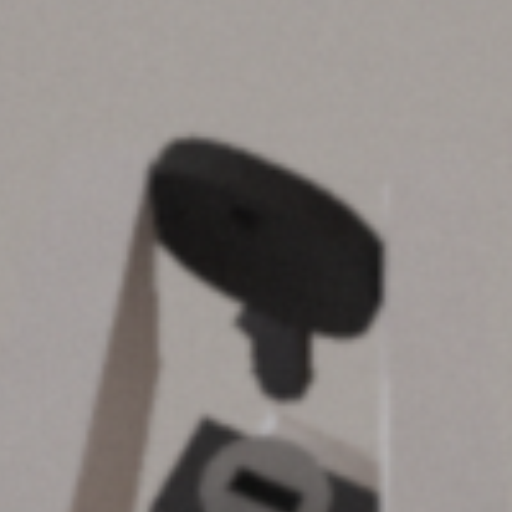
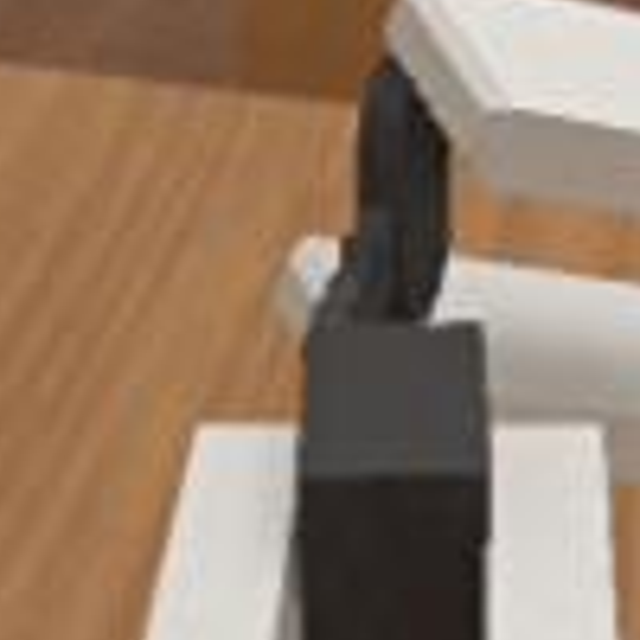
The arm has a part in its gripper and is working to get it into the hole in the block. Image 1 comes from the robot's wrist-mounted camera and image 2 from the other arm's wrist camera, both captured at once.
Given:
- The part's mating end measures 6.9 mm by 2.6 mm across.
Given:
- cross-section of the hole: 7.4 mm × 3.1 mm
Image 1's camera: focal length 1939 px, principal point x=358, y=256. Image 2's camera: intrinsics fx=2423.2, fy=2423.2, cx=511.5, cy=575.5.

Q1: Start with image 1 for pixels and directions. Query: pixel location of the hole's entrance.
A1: x=265, y=492
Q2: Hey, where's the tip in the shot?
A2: x=276, y=388
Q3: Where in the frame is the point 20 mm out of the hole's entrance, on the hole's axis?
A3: x=281, y=384
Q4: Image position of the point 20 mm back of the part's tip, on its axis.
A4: x=270, y=300
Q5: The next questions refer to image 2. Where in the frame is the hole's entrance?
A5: x=391, y=447
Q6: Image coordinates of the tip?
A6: x=318, y=355
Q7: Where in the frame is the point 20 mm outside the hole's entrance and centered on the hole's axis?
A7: x=393, y=326
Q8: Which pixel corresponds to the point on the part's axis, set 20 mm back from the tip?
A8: x=377, y=244
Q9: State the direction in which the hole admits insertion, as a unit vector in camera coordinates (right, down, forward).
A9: [0.03, 0.50, -0.86]
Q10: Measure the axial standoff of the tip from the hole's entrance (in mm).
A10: 10.3 mm
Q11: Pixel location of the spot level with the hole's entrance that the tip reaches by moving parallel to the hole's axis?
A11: x=313, y=420
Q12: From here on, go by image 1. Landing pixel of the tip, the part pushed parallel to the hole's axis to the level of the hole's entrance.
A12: x=268, y=442
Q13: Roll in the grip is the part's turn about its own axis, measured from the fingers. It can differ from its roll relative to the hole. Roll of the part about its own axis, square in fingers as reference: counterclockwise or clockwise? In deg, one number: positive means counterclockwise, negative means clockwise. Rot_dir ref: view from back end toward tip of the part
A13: -26
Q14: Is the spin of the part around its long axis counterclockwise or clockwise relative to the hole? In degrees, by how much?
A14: clockwise, 2°
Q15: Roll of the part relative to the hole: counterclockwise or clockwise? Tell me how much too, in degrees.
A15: clockwise, 2°
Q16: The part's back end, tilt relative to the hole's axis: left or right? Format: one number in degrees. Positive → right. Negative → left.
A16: -5
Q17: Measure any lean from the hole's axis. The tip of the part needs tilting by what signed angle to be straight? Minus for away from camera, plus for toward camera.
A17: +10°
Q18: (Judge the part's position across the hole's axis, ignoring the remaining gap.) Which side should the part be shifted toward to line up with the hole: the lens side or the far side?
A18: the lens side
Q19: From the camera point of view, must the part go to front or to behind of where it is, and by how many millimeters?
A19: To front, 5.7 mm
